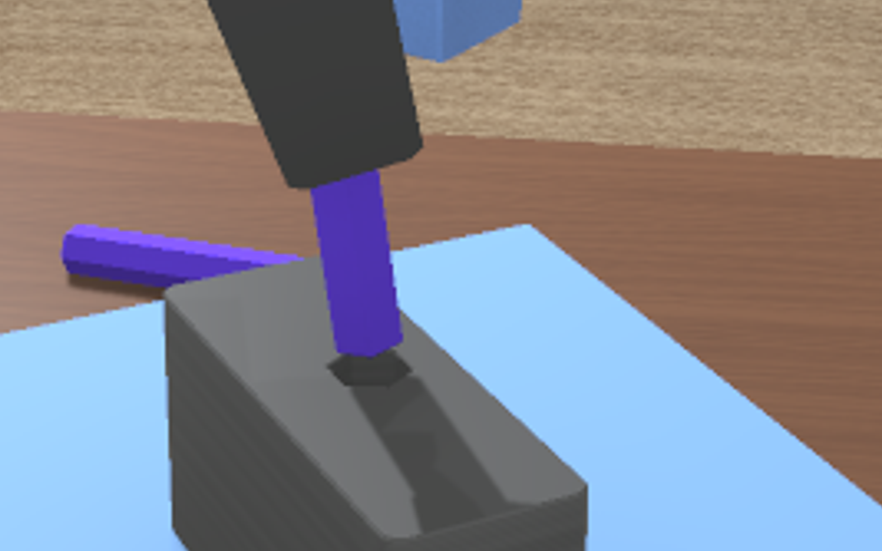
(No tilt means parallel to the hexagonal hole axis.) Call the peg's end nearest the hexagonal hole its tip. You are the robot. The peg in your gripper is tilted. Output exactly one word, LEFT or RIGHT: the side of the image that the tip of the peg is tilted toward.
RIGHT

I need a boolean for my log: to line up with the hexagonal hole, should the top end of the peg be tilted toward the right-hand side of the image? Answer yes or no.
yes

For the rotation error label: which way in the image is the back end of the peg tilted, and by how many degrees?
Left, 7°

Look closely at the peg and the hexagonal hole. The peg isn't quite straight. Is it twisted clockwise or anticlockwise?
clockwise

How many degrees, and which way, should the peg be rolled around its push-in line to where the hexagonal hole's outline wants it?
19° counterclockwise.
